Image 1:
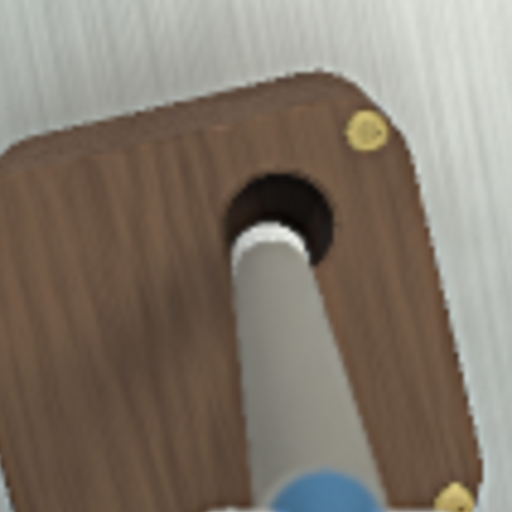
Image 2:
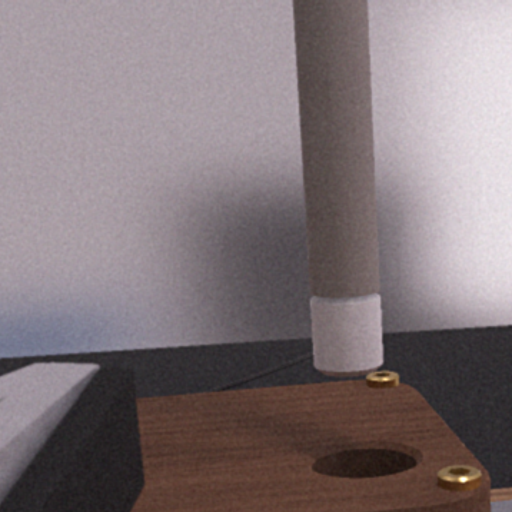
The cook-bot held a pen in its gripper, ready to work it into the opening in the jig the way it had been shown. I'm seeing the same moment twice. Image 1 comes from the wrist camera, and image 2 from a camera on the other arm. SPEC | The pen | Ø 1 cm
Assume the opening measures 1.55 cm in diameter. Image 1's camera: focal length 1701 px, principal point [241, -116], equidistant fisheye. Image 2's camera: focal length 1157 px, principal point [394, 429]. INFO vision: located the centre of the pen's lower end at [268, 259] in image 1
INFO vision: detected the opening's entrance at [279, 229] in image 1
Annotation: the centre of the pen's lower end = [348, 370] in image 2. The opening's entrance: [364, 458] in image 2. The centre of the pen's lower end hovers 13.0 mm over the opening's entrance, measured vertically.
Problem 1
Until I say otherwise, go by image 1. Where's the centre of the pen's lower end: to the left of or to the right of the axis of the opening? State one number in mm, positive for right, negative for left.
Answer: -2.1
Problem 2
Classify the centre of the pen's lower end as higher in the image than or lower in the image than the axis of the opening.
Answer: Lower
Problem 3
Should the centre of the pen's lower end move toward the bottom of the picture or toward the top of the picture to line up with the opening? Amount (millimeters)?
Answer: Up, 1.8 mm
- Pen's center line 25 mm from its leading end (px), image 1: [277, 301]
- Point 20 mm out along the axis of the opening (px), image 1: [286, 256]
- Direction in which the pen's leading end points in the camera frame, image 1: [-0.02, 0.02, 1.00]
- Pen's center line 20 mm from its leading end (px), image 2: [341, 232]
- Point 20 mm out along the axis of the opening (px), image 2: [357, 325]
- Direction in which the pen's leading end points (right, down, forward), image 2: [0.04, 0.96, 0.29]
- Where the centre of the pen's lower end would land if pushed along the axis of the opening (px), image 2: [353, 454]
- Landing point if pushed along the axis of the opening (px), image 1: [265, 241]
